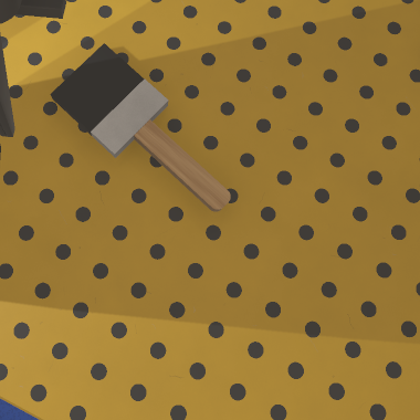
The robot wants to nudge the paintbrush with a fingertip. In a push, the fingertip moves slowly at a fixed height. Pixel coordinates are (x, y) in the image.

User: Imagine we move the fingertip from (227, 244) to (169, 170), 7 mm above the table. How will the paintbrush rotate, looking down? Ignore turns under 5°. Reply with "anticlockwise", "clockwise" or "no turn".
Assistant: no turn
